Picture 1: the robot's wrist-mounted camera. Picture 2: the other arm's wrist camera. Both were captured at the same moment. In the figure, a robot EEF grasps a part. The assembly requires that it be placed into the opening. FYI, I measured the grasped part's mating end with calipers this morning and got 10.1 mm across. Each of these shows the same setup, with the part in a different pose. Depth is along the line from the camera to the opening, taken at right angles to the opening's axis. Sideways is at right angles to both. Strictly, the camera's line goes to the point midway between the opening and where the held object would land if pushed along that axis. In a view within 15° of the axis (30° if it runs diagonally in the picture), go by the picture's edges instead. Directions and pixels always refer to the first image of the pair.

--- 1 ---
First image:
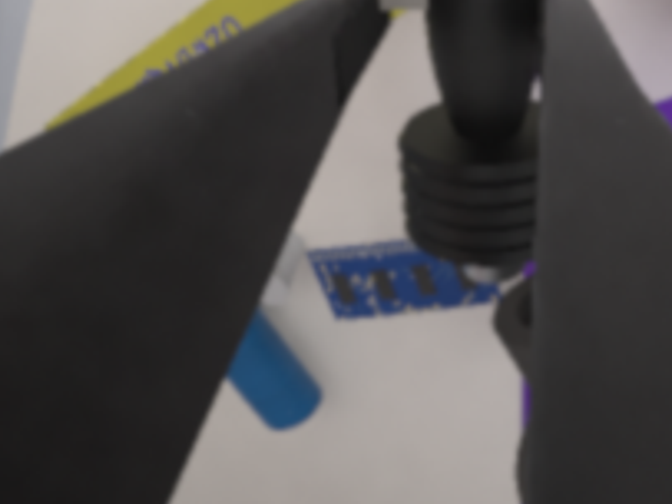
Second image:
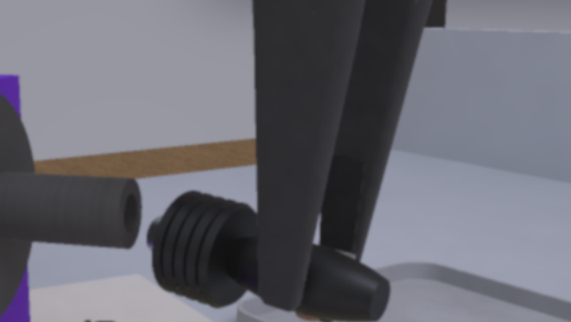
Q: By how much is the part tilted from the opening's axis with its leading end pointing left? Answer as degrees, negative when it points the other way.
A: 21.0

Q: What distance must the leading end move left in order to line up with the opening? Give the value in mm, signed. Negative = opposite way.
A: -4

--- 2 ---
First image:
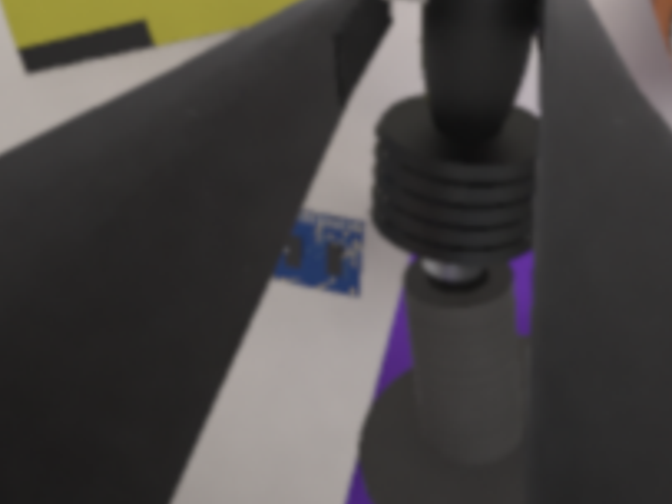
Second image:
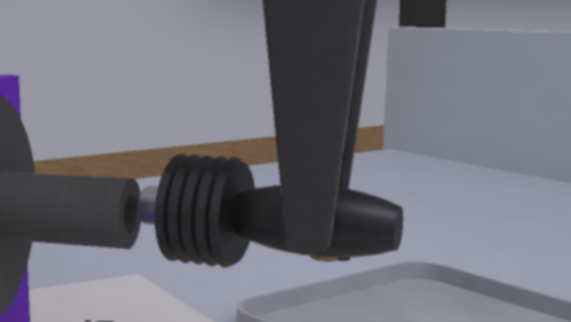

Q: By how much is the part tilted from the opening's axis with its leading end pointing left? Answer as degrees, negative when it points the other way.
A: 8.1

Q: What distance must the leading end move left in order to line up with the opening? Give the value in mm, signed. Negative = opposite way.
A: -1
